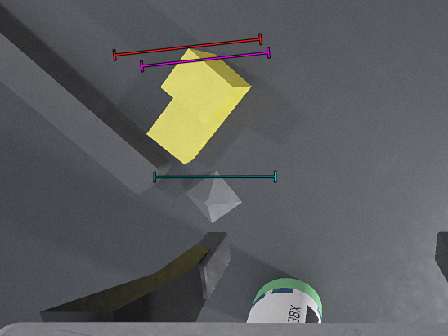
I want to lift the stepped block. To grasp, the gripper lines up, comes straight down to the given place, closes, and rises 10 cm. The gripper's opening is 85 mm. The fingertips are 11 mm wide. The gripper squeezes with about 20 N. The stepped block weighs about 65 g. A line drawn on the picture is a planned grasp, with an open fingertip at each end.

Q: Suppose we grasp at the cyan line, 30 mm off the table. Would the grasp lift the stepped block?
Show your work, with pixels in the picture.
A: Open fingertips: [154, 176] and [275, 176]
Way in: clear.
Between the pads: nothing. They close 34 mm to the side of it.
Answer: No
